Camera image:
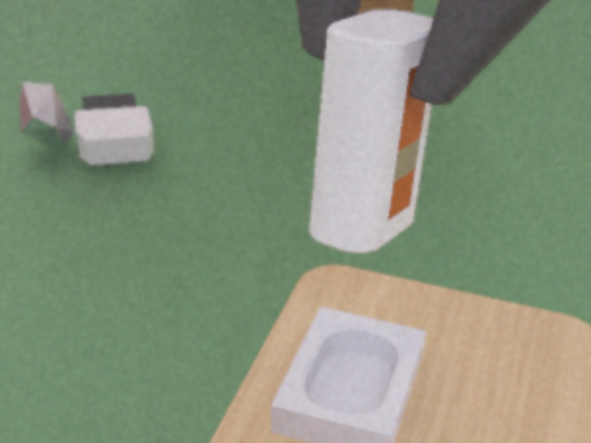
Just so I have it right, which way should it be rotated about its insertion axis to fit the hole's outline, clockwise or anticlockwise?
Anticlockwise

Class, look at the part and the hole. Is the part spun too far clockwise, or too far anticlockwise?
clockwise

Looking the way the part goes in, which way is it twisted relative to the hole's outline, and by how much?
Clockwise, 15°

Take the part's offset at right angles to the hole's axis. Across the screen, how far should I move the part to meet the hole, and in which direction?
1.1 mm to the right

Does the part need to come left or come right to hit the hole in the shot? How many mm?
Right, 1.1 mm

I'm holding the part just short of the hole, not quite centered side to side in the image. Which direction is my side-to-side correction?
Rightward.

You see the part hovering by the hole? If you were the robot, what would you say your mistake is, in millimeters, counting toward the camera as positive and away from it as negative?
-5.2 mm

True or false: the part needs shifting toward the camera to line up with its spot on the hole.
True

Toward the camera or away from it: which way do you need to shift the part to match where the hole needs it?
Toward

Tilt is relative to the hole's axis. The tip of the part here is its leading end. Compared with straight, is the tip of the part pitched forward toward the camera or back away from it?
The tip is pitched forward toward the camera.

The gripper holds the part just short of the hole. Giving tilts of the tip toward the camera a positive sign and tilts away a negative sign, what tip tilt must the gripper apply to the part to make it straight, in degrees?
-8°

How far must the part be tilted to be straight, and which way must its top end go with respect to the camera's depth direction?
8 degrees, top end toward the camera
